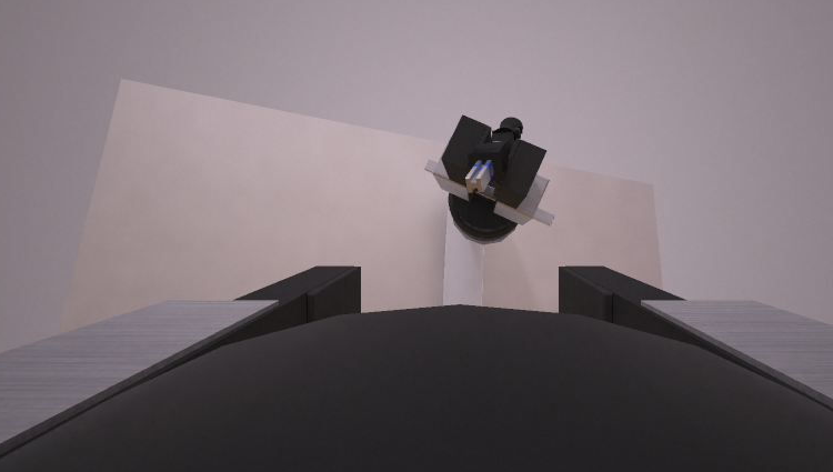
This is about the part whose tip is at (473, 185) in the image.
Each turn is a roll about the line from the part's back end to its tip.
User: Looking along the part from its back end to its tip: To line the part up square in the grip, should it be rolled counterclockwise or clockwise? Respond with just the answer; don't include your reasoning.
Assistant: Counterclockwise
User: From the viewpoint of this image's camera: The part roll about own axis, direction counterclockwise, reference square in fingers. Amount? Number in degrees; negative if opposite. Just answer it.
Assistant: 29
